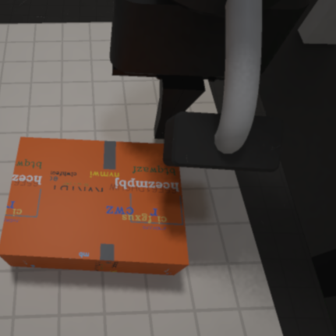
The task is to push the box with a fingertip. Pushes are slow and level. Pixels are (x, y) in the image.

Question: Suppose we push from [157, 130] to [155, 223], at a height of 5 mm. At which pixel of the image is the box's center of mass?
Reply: [95, 204]

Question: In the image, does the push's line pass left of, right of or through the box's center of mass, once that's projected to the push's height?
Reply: Right of it

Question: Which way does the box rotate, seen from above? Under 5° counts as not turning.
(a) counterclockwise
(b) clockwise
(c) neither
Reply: b
